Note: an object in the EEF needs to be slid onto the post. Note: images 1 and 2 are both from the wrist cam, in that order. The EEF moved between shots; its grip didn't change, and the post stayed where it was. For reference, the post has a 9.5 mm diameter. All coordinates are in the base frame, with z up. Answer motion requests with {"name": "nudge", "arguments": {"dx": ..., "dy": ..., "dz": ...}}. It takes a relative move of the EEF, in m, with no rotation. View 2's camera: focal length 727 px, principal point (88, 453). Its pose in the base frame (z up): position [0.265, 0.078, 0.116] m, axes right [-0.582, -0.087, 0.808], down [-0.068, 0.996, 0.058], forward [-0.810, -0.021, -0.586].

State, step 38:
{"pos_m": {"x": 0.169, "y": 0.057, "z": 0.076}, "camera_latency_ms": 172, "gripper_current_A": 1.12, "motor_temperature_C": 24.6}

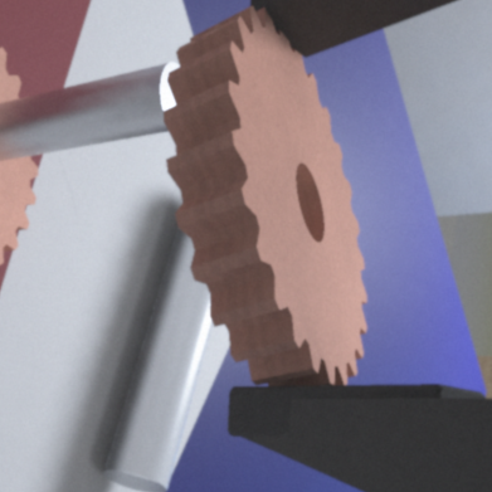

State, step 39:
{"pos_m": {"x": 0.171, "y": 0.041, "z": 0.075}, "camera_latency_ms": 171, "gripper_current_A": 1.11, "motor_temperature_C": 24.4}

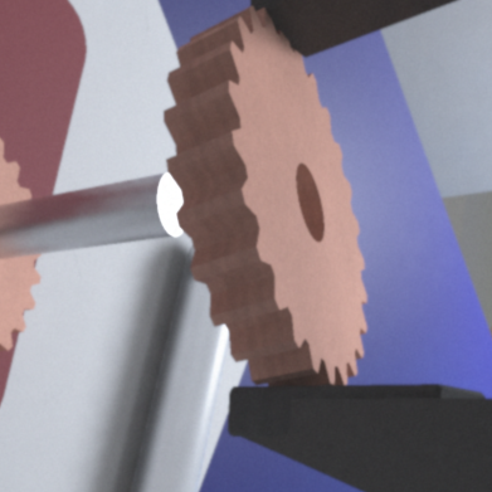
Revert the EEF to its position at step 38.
{"name": "nudge", "arguments": {"dx": -0.002, "dy": 0.016, "dz": 0.001}}

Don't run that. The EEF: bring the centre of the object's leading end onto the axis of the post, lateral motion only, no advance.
{"name": "nudge", "arguments": {"dx": -0.002, "dy": -0.005, "dz": 0.000}}
